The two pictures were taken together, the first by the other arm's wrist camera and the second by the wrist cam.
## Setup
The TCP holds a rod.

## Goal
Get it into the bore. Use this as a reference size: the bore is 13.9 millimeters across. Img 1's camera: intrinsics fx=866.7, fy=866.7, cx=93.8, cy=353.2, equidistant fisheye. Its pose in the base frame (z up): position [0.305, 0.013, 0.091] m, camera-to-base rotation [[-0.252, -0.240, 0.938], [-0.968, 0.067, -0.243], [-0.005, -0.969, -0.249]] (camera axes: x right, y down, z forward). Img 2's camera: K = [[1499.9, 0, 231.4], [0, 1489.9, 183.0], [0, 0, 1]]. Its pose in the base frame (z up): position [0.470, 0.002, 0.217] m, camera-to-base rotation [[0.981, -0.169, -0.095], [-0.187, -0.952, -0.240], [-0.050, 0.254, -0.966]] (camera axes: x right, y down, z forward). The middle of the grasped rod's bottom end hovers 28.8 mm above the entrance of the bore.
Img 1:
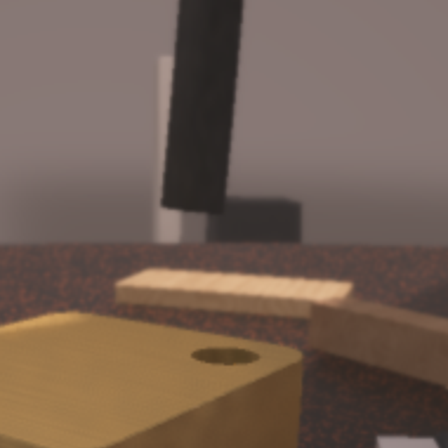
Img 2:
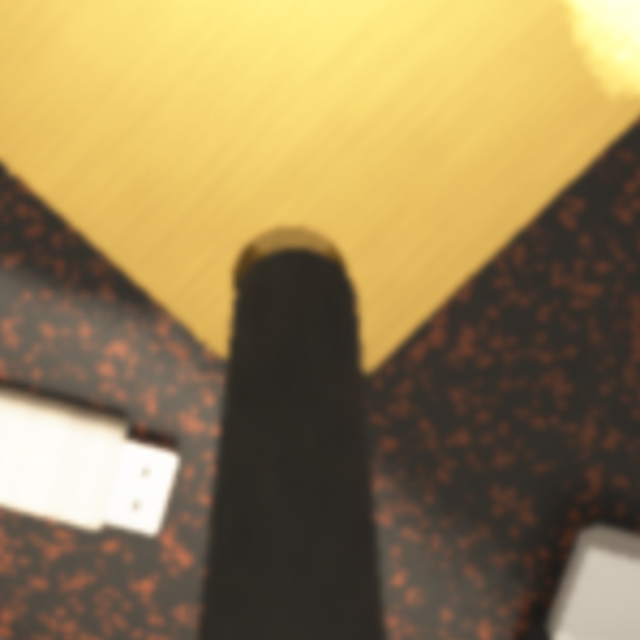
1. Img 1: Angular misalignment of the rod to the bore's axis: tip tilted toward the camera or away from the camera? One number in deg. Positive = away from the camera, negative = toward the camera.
-1.3
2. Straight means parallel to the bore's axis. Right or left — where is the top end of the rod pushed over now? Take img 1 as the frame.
It is pushed over to the right.
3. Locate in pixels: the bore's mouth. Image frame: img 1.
(225, 355)
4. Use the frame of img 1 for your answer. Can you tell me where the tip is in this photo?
(192, 210)
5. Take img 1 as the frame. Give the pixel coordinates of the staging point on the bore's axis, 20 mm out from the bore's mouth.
(228, 255)
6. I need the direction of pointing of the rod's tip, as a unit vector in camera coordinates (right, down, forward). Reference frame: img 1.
[-0.08, 0.97, 0.24]
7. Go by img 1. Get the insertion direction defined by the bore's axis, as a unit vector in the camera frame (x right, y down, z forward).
[0.00, 0.97, 0.25]
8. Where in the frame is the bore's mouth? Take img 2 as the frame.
(290, 281)
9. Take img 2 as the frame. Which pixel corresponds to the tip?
(295, 304)
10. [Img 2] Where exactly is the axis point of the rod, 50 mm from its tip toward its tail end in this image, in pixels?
(291, 610)
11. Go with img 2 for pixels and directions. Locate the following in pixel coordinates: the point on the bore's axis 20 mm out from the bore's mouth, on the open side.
(287, 340)
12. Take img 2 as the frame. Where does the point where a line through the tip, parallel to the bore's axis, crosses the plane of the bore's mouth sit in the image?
(297, 223)
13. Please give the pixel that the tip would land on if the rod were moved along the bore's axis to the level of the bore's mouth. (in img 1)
(189, 355)
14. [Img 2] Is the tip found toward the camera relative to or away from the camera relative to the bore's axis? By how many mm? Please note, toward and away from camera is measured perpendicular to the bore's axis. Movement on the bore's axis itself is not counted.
Toward, 7.1 mm
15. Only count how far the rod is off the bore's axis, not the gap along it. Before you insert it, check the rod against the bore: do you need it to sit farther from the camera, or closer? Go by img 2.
Farther
